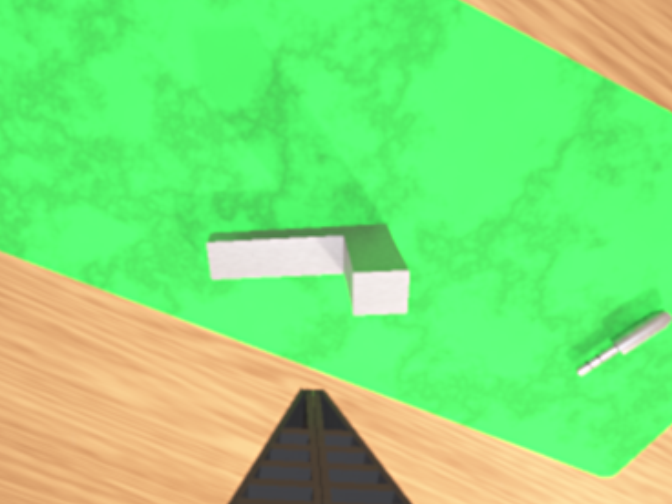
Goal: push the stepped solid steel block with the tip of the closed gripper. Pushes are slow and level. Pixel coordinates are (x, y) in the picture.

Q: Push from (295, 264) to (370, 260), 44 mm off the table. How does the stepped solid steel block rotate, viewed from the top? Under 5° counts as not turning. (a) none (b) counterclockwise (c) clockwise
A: c
